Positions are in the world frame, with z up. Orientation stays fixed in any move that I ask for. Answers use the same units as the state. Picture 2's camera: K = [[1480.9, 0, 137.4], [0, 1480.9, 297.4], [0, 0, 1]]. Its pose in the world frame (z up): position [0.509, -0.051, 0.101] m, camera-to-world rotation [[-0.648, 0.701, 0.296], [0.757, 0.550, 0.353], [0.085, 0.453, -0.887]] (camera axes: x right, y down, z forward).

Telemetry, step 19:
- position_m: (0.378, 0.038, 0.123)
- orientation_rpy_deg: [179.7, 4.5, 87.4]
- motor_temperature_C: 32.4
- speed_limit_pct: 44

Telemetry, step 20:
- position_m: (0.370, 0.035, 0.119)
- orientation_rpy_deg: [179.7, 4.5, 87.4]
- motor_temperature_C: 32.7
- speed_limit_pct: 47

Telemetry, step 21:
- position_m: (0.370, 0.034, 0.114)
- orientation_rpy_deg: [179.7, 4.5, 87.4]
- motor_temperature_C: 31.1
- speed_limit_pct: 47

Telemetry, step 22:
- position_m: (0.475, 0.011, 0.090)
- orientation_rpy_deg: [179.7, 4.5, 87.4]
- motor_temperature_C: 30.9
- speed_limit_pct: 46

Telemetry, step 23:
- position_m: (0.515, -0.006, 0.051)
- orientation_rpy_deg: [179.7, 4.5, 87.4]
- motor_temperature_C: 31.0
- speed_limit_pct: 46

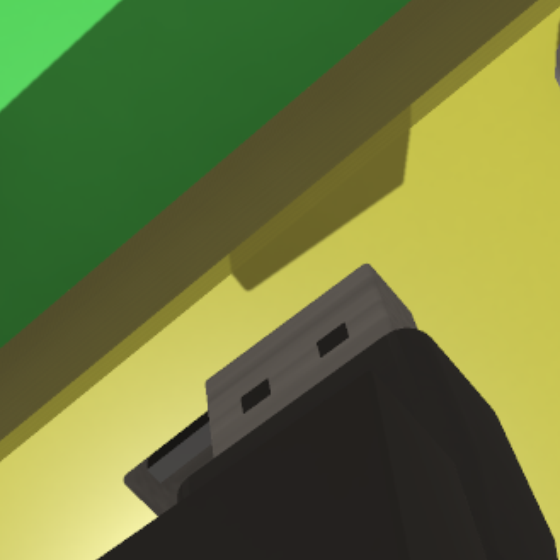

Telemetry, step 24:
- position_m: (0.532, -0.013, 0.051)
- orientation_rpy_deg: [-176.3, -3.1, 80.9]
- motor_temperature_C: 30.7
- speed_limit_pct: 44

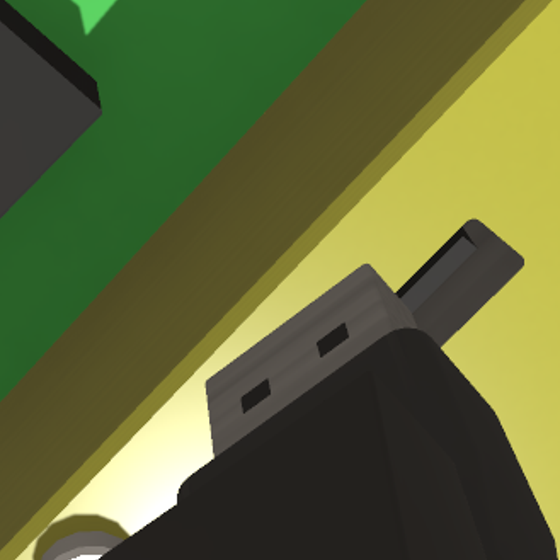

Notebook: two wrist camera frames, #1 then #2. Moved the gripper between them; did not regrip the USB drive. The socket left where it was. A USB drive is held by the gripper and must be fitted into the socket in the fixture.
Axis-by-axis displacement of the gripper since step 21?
(0.162, -0.047, -0.063)
